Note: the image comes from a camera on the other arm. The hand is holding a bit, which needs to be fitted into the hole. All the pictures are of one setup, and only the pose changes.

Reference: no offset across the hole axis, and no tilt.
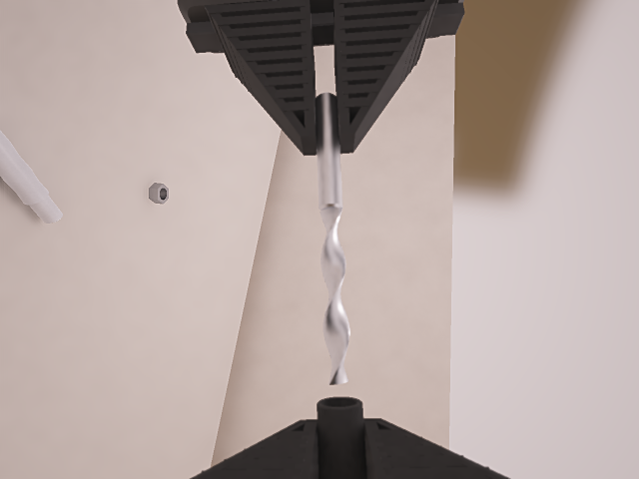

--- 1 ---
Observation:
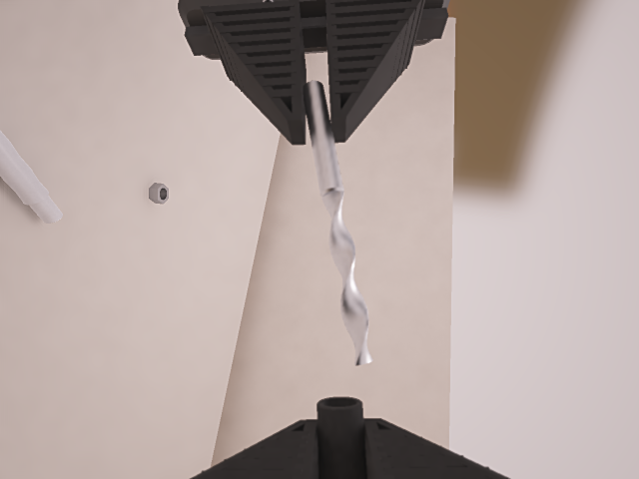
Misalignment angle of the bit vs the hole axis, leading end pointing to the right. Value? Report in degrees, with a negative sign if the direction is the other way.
7.4
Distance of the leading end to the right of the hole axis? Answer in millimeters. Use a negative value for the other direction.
7.7

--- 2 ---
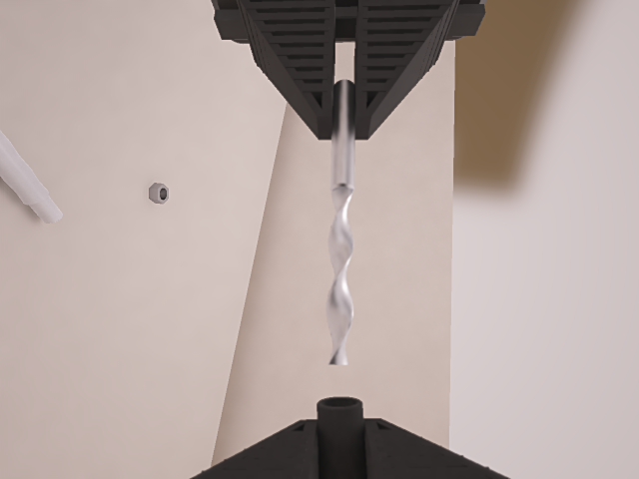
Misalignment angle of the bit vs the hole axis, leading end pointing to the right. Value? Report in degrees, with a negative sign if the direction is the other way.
-4.1
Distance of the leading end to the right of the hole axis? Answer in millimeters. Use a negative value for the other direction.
0.2

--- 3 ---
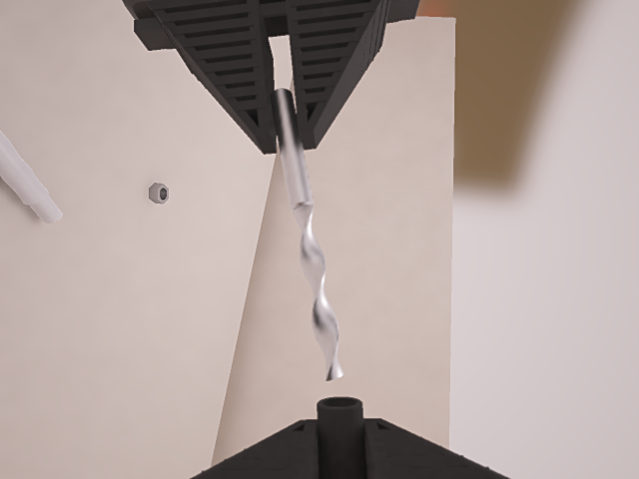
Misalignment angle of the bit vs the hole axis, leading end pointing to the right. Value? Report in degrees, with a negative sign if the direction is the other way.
9.0
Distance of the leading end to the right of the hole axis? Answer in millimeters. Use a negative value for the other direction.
-1.0

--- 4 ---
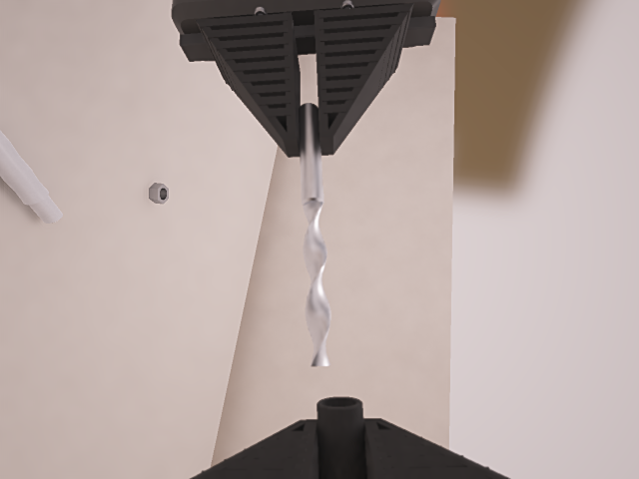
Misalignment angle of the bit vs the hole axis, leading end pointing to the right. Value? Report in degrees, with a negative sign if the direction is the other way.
1.1
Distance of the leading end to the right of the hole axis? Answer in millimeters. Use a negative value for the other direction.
-5.2

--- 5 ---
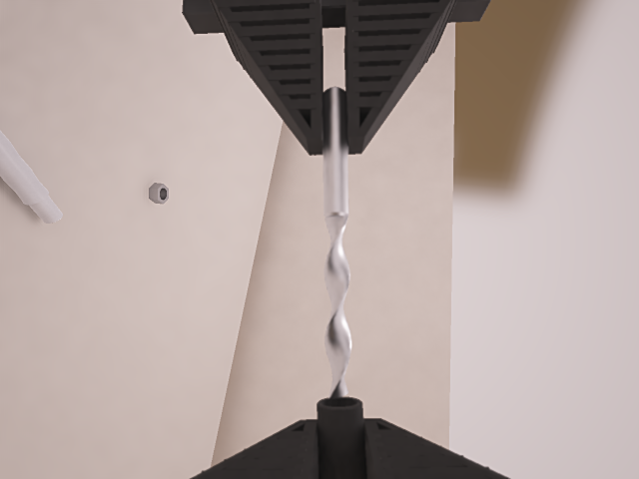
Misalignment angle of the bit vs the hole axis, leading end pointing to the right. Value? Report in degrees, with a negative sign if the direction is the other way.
-1.9
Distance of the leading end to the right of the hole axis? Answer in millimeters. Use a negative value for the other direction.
-0.2

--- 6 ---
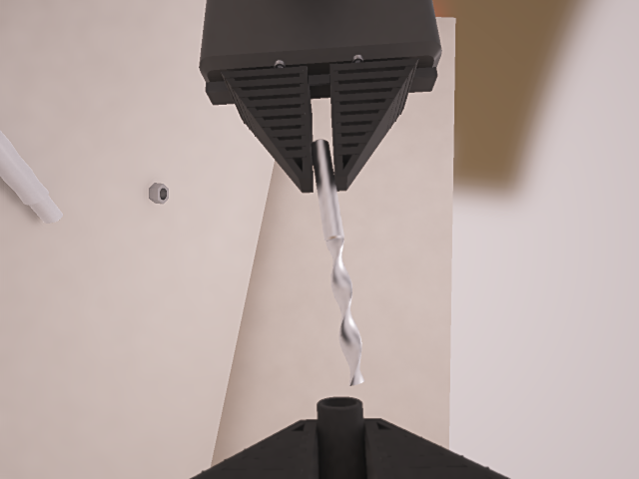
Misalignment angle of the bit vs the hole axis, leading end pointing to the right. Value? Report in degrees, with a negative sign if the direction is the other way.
6.0
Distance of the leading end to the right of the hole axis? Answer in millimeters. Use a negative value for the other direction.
5.9

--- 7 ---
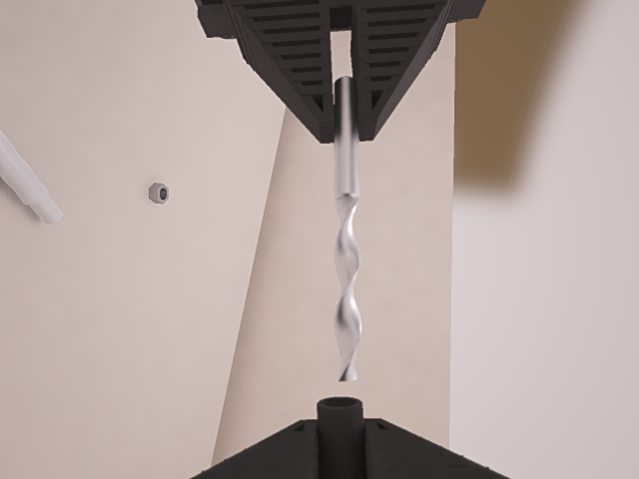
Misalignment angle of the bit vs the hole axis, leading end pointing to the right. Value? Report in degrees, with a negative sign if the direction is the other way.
-2.6
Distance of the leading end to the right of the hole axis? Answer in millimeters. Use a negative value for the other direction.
2.7
